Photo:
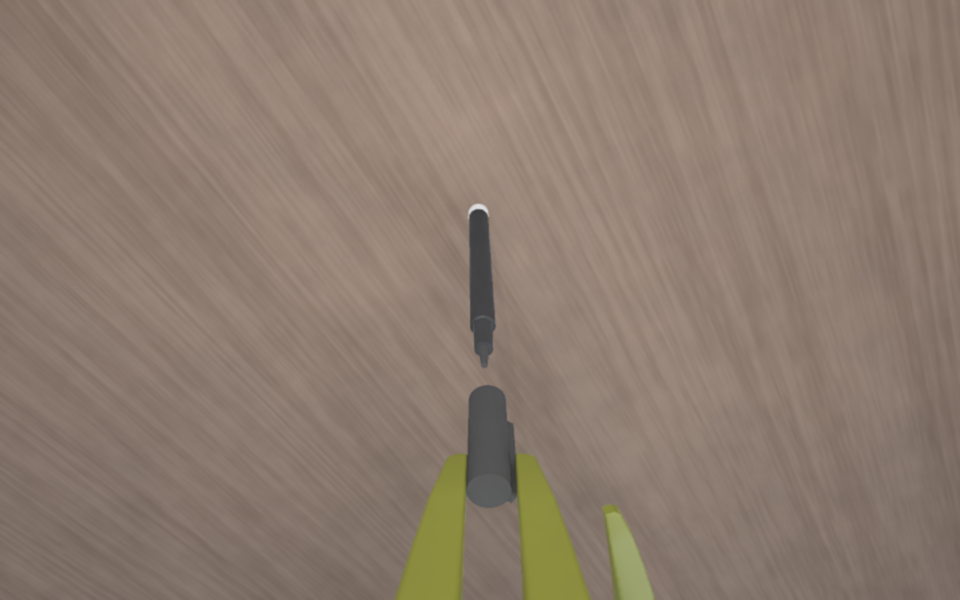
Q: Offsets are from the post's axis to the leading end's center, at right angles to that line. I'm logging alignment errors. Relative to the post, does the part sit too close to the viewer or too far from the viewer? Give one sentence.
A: It sits too close to the viewer.

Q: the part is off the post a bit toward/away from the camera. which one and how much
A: toward, 4.9 mm

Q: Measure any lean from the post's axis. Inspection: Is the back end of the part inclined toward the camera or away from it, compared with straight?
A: The back end is inclined 6° toward the camera.

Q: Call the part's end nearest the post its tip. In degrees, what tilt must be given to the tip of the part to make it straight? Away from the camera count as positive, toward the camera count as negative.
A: -6°

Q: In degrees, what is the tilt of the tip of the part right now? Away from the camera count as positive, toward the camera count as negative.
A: +6°
